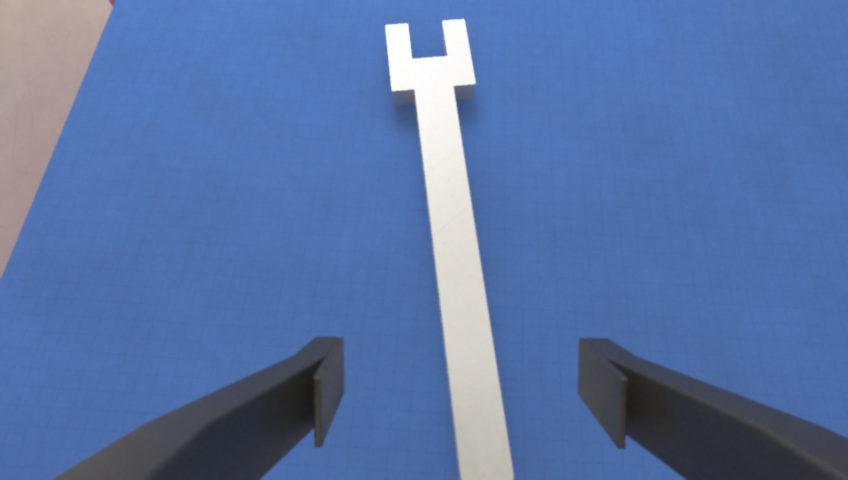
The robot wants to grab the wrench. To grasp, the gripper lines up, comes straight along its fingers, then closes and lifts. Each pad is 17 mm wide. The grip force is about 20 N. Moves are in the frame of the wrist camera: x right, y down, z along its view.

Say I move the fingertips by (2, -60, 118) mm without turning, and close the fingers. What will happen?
It's held firmly, and lifts cleanly.
